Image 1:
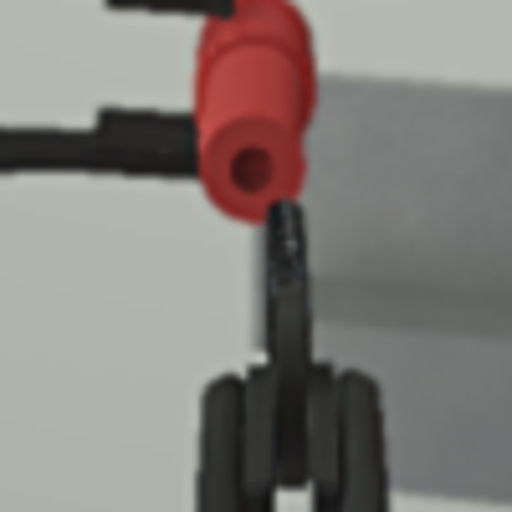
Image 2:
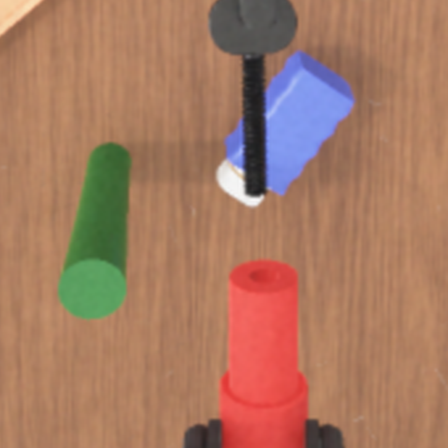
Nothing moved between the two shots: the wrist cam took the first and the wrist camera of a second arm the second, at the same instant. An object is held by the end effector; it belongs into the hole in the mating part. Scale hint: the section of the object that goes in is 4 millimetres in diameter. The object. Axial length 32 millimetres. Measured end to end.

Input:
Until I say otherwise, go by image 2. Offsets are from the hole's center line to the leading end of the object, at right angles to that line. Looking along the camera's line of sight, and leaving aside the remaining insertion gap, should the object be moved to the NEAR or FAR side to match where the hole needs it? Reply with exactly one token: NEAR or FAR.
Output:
NEAR
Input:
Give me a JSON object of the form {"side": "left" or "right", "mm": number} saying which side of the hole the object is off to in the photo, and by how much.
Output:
{"side": "left", "mm": 1.3}
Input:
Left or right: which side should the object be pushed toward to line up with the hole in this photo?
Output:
right
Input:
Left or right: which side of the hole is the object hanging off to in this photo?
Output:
left
